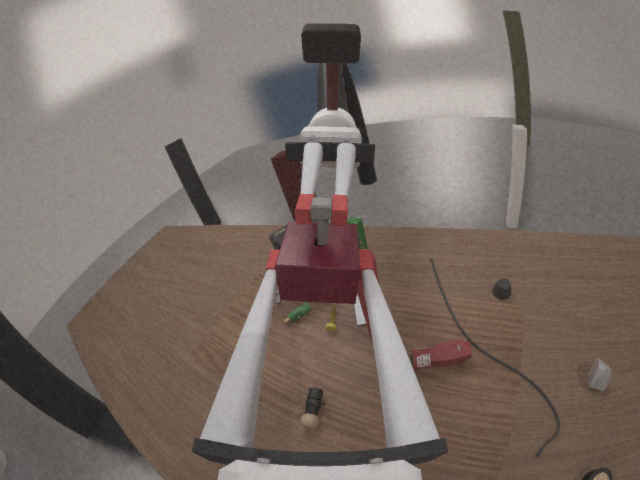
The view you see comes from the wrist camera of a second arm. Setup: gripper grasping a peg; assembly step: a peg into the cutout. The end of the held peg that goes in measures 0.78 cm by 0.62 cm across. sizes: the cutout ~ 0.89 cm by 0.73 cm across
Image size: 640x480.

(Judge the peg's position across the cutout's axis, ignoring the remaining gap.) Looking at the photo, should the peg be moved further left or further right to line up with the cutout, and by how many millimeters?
Further left, 1.5 mm
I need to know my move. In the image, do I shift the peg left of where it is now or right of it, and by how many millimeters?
Left of it, 1.5 mm
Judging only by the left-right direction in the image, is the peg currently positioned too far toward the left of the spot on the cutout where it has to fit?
No
